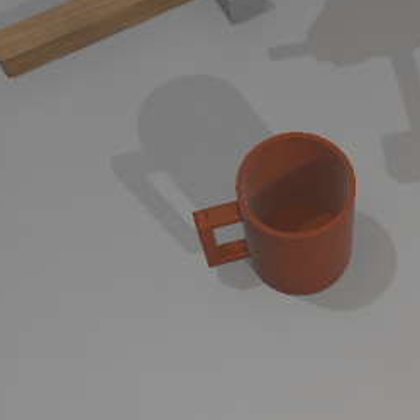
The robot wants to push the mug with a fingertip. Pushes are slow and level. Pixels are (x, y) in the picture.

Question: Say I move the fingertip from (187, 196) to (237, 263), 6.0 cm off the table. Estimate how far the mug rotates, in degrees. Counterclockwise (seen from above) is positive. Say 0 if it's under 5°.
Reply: 32
